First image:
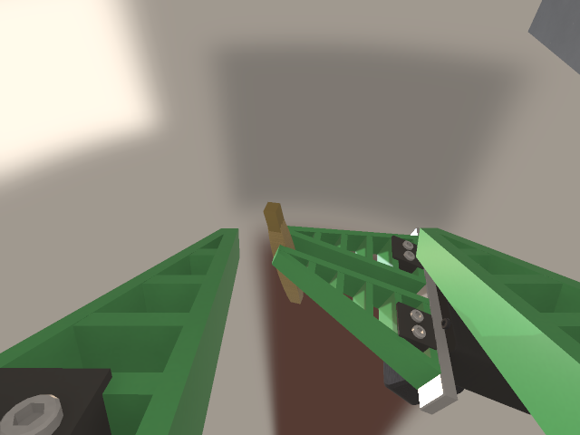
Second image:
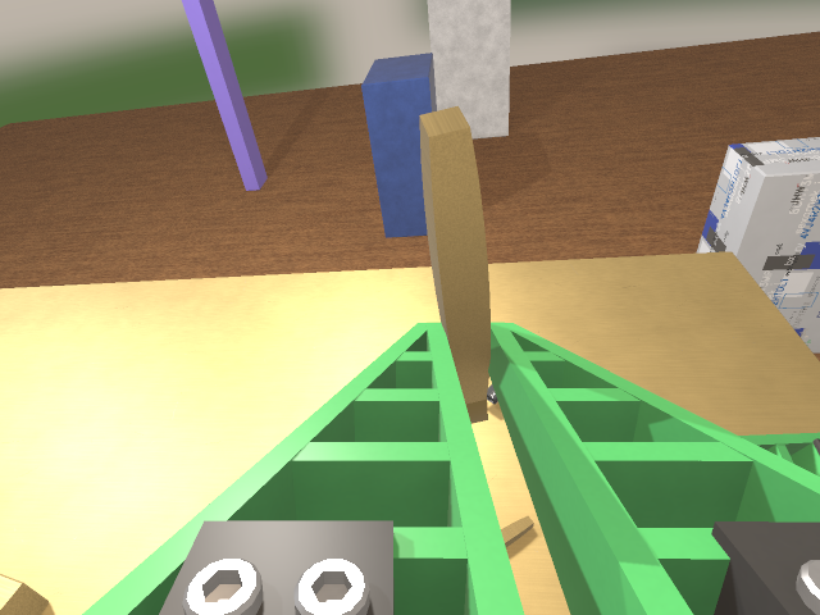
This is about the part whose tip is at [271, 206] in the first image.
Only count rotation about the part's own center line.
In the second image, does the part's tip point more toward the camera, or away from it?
away
